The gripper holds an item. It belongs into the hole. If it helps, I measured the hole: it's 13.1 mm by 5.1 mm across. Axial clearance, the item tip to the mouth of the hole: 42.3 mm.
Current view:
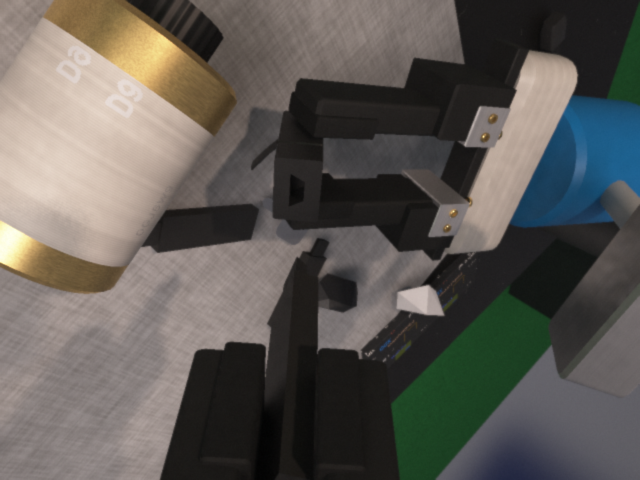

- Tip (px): x=296, y=271
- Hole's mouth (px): x=296, y=191
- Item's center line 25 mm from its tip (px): x=291, y=339
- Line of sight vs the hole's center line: 31°
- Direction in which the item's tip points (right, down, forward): [0.01, -0.59, 0.81]
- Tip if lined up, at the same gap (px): x=289, y=269
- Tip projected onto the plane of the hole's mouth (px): x=302, y=193
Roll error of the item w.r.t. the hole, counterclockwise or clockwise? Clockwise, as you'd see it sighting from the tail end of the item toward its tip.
Clockwise
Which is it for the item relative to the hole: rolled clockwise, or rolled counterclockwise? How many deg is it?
17° clockwise
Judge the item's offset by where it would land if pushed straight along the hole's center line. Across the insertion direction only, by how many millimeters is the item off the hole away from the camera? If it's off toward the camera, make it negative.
+1 mm
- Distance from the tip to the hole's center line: 2 mm
